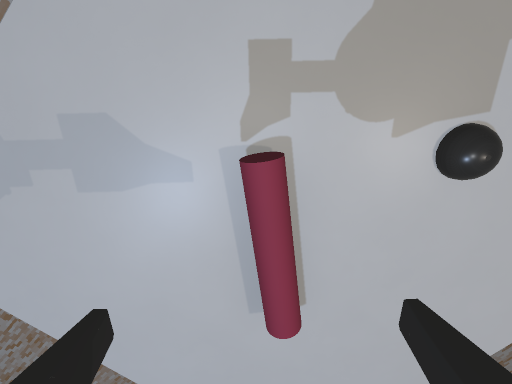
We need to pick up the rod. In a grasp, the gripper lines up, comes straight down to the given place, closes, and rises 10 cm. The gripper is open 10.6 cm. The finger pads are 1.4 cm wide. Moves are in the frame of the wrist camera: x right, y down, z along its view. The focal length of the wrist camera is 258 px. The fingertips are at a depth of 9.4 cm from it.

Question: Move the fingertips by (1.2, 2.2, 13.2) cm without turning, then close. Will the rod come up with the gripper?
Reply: Yes

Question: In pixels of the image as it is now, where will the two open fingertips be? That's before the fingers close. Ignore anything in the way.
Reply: (209, 270) and (329, 266)

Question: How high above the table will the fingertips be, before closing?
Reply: 1.9 cm
